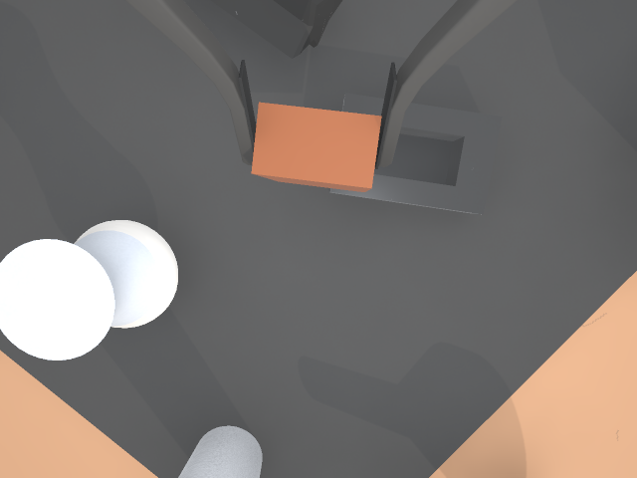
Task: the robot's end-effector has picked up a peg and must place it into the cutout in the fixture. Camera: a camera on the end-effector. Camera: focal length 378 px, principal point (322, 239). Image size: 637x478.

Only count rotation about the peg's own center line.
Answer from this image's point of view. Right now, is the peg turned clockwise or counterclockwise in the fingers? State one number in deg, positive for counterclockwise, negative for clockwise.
-7

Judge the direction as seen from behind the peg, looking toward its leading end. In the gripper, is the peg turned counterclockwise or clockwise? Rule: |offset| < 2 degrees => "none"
Clockwise

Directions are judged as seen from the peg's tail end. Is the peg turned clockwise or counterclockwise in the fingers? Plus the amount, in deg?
7 degrees clockwise
